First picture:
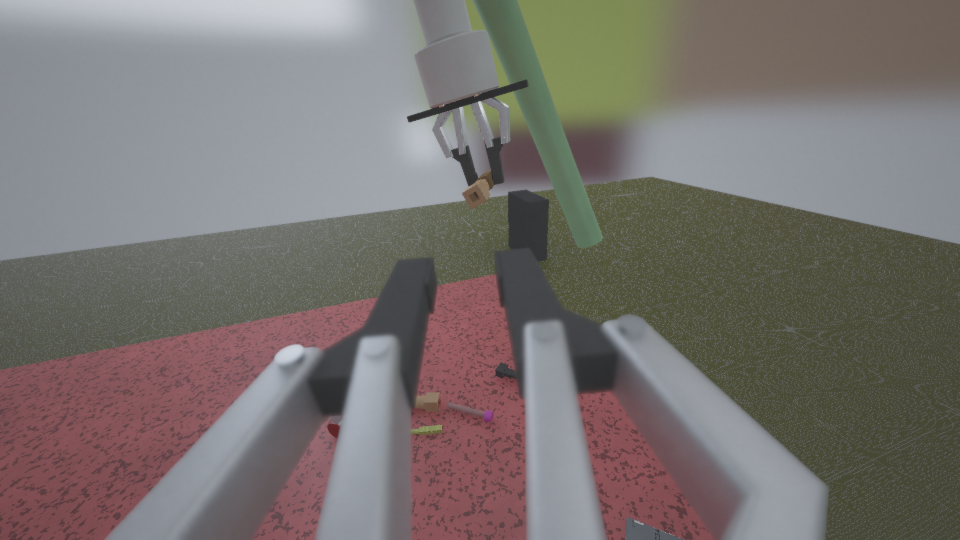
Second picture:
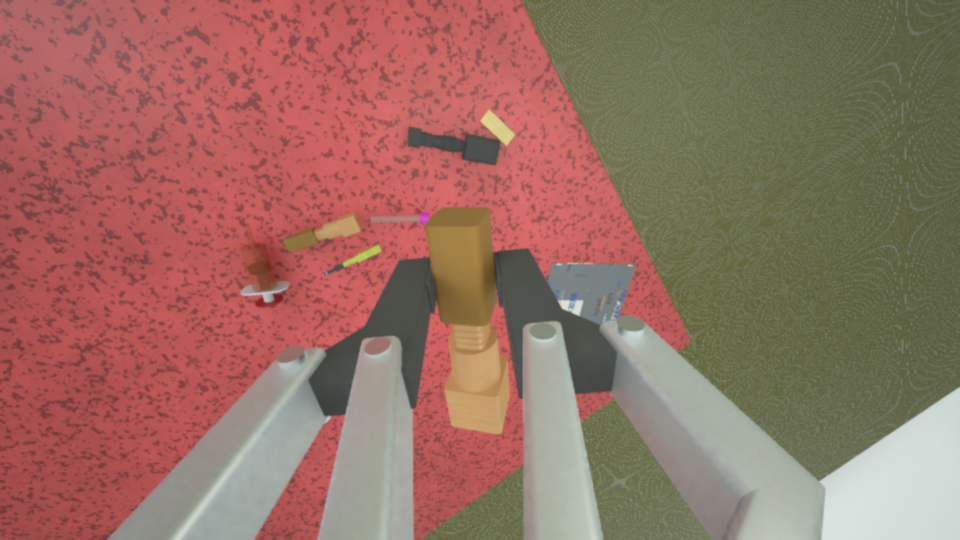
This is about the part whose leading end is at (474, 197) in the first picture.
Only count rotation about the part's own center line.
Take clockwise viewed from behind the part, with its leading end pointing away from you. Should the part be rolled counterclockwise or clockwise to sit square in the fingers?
counterclockwise
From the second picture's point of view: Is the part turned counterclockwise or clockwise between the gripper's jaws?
clockwise
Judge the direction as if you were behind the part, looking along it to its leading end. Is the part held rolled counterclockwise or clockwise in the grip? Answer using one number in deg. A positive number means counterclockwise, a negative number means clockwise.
-16
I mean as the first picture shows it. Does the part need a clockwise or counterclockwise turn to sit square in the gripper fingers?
clockwise
